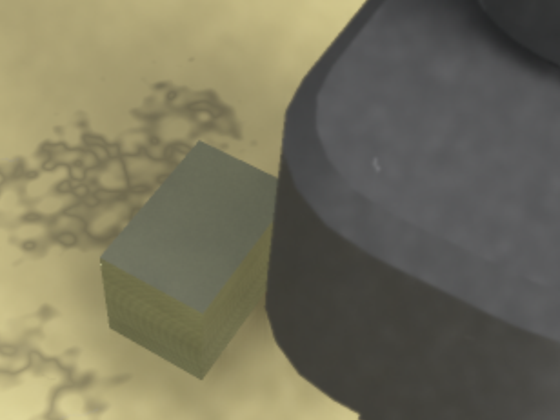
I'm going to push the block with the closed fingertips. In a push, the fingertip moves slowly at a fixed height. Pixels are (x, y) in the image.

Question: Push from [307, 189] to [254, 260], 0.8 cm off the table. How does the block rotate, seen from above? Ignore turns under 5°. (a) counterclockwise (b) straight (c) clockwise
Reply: c
